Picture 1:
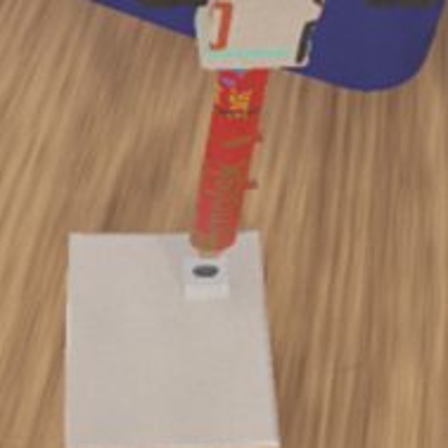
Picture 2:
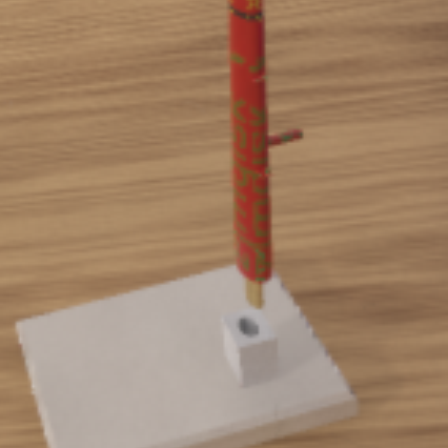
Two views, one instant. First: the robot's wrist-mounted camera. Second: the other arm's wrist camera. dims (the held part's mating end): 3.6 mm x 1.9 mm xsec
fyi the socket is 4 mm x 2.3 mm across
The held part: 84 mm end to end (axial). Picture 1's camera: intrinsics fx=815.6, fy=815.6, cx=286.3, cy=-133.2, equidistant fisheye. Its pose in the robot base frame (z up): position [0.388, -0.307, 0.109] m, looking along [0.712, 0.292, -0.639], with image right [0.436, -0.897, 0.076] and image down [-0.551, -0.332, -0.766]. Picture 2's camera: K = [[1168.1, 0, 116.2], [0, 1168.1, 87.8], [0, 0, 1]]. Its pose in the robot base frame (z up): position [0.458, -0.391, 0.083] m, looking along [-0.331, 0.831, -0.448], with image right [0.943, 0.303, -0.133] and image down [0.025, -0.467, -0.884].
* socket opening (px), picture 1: (205, 270)
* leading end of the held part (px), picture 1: (209, 254)
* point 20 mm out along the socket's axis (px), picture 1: (204, 214)
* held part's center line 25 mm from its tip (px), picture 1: (226, 168)
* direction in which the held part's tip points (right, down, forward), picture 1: [-0.15, 0.78, 0.60]
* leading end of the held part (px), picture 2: (254, 299)
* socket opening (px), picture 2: (248, 326)
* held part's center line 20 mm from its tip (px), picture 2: (250, 159)
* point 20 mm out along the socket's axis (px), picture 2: (233, 184)
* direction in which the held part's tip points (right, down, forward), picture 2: [0.08, 0.85, 0.51]
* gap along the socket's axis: 4 mm
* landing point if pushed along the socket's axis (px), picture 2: (257, 327)
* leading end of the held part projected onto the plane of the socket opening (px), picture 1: (209, 265)

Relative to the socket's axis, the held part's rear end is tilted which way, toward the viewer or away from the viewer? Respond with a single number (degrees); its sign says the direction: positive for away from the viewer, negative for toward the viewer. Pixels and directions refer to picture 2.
-4

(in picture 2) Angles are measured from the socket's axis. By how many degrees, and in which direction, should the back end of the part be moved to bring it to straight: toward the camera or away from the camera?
4°, away from the camera

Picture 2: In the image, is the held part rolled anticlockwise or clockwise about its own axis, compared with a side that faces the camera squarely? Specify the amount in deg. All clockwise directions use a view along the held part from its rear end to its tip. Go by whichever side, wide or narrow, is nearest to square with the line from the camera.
Unclear from this view: somewhere between 16° anticlockwise and 55° anticlockwise. A closer look or another angle would help.

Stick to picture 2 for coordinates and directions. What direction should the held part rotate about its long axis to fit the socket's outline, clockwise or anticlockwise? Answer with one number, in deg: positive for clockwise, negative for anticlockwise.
4

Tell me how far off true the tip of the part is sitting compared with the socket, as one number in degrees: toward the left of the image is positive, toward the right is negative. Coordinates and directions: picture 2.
3°

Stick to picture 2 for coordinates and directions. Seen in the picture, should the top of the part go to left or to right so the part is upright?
left
